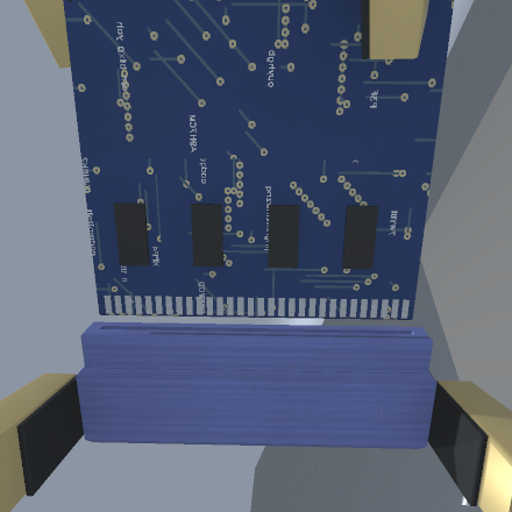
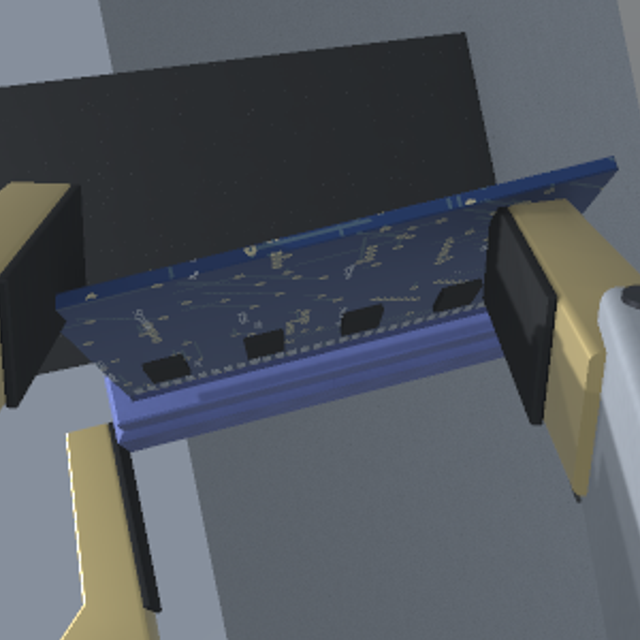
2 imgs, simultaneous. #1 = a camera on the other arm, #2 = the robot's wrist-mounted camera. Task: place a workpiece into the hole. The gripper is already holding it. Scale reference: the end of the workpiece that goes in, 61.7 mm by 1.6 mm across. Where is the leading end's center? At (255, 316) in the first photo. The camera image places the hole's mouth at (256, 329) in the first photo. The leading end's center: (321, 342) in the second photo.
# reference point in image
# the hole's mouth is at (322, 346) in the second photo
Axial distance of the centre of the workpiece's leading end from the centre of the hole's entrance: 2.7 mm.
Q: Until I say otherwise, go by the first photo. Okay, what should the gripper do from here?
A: It's lined up and straight, so guide it straight in.
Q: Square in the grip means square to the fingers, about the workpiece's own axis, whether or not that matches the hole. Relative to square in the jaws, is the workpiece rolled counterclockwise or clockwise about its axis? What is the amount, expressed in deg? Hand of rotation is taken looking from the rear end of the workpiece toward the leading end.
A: 16° counterclockwise
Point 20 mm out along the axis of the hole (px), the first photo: (257, 225)
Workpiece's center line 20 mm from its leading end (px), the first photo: (255, 209)
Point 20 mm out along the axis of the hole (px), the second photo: (325, 318)
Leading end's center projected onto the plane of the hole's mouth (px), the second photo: (320, 346)
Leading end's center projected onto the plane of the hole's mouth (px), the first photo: (254, 329)
